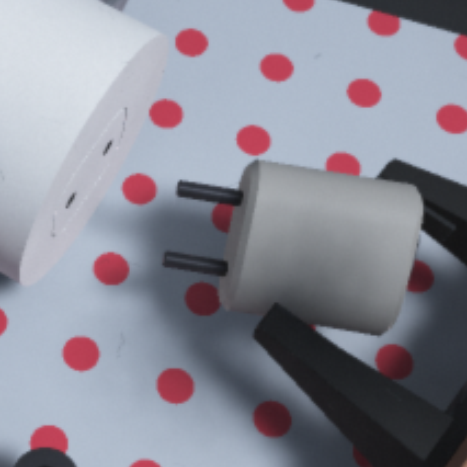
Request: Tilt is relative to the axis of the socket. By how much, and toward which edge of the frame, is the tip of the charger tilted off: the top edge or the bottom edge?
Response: 20° toward the bottom edge

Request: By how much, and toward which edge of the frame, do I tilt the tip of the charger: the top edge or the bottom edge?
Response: 20° toward the top edge

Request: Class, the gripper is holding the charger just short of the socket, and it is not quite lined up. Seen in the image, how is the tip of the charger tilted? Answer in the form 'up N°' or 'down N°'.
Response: down 20°

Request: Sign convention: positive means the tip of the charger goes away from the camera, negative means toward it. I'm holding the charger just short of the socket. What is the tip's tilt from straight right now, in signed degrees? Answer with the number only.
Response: -11

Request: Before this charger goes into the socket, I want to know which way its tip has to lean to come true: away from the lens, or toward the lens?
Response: Away from the lens

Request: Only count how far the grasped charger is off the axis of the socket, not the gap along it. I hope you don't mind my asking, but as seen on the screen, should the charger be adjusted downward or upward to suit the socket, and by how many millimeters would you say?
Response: Upward, 1 mm
